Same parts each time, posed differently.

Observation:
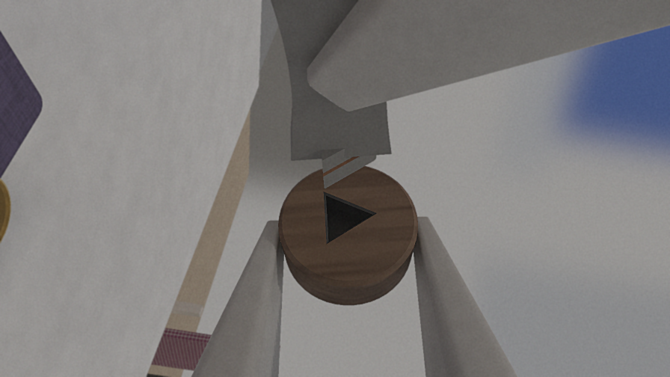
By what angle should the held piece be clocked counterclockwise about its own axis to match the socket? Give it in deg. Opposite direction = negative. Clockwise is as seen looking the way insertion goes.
0.0
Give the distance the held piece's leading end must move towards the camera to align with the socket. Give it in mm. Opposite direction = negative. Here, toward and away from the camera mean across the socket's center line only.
0
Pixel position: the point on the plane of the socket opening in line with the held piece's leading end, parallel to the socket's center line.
(342, 215)

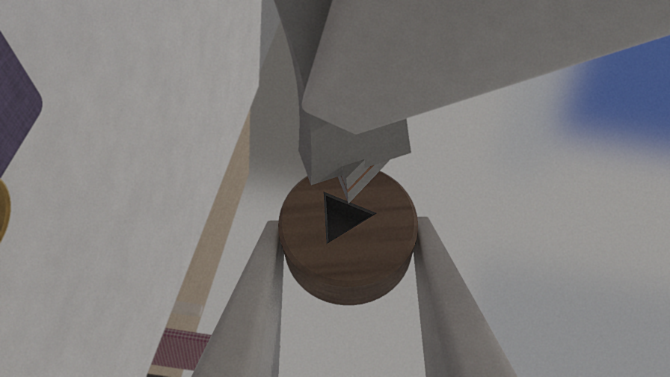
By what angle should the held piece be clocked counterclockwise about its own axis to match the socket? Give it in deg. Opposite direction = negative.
-14.9
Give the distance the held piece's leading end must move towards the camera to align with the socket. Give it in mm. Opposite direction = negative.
-5
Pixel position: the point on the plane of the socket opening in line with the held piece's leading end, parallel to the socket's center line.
(354, 231)

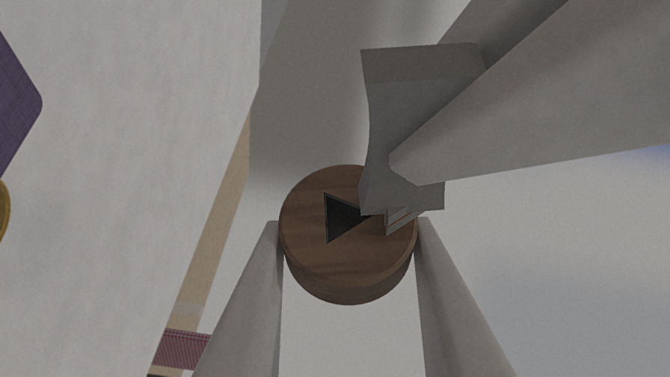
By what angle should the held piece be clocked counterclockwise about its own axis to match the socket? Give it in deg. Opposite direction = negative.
0.0
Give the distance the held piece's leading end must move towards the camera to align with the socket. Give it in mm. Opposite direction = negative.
2
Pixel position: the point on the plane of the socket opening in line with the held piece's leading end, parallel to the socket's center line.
(397, 213)

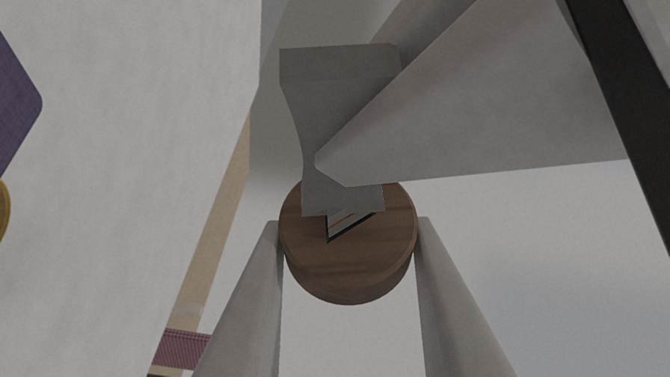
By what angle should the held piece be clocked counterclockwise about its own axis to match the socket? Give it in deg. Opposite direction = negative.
0.0
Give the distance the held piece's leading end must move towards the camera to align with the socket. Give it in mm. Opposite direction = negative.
0
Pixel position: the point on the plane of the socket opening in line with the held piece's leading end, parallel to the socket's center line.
(342, 215)

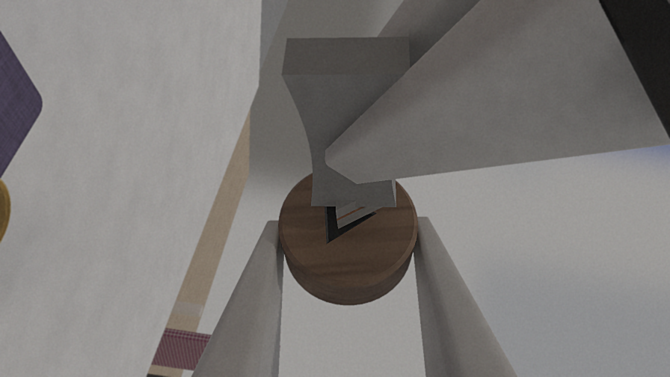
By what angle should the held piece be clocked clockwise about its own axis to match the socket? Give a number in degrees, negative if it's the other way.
-6.5
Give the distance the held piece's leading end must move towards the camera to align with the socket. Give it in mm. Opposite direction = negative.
1
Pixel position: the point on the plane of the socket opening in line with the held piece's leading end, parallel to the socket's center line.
(354, 212)

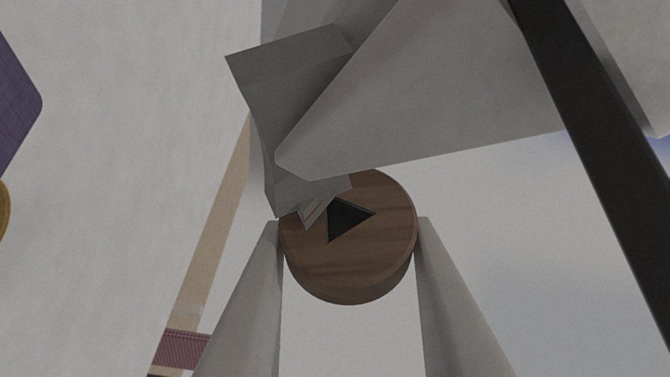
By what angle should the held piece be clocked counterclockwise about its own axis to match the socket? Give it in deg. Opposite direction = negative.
-20.3
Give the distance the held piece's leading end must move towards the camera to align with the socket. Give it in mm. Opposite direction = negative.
4
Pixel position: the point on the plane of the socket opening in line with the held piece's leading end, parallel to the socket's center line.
(310, 207)

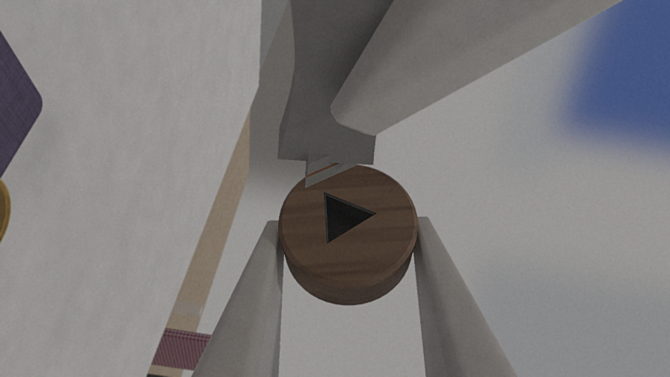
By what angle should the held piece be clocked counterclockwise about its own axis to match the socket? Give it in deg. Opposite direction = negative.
2.5
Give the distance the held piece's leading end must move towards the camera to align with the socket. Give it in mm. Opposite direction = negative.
3
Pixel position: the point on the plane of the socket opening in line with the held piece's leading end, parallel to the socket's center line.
(326, 207)

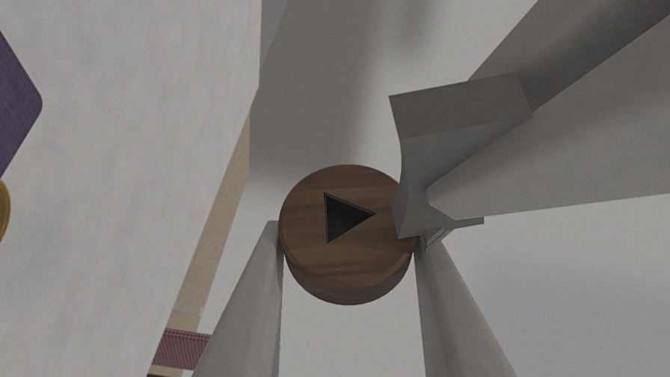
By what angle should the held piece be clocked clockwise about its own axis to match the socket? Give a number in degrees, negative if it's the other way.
4.0
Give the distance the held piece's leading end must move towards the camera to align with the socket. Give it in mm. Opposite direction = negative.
0
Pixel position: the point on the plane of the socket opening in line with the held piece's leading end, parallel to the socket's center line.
(433, 229)
